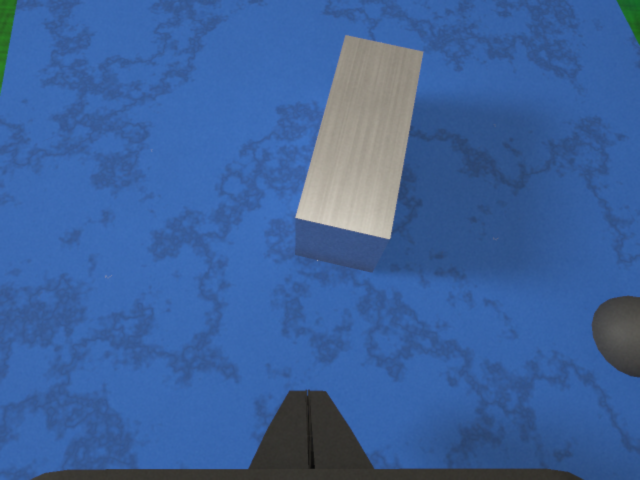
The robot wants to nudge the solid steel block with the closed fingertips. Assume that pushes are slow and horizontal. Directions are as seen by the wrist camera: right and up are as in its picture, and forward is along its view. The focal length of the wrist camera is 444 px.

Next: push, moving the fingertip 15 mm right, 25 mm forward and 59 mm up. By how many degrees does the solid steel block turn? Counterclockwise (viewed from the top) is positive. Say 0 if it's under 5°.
0
